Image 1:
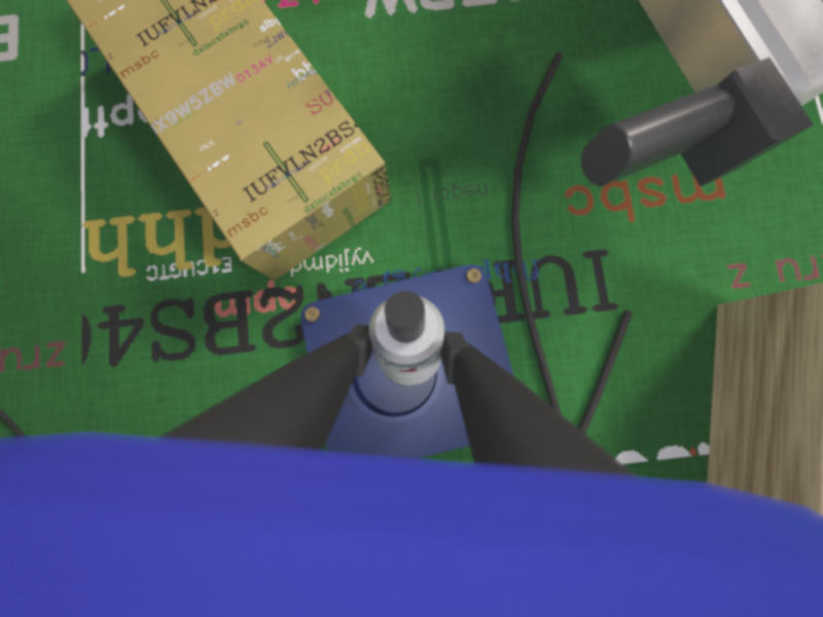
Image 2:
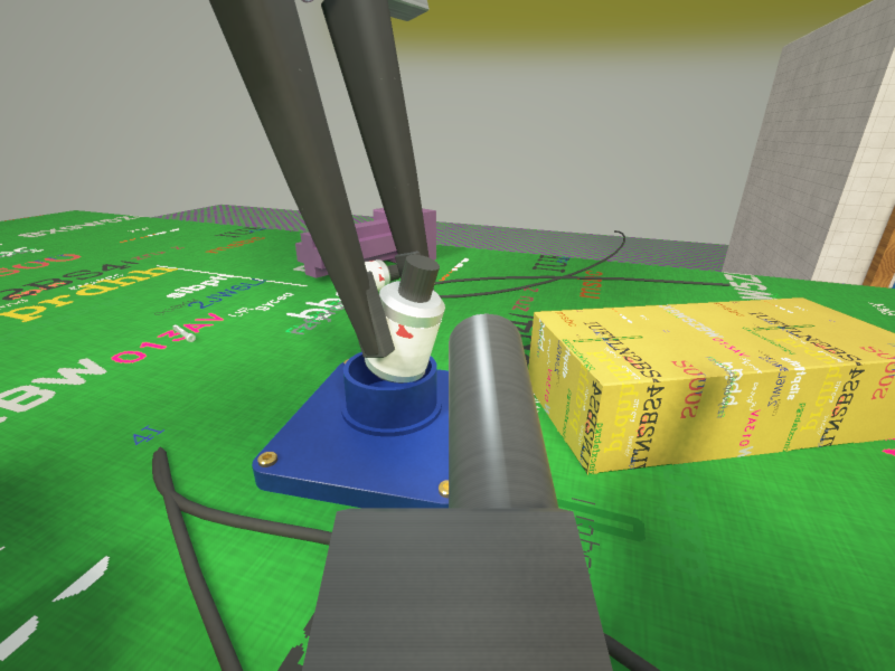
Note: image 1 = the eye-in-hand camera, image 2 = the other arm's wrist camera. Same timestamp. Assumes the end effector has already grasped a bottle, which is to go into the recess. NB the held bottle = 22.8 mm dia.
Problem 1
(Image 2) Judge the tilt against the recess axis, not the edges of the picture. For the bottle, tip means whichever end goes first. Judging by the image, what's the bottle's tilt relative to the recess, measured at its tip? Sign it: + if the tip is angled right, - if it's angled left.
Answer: -14°
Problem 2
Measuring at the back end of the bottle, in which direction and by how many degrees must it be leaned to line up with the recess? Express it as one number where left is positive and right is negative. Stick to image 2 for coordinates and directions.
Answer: +14°
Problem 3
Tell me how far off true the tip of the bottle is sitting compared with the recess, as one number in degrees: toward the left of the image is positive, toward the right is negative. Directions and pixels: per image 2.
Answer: 14°
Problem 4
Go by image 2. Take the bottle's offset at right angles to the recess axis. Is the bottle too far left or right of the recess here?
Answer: right
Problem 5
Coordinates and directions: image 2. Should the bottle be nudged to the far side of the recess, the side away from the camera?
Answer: Yes
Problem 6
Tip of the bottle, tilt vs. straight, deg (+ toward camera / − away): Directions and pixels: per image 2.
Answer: -9°
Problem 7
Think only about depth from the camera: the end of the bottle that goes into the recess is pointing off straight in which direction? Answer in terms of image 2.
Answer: Away from the camera
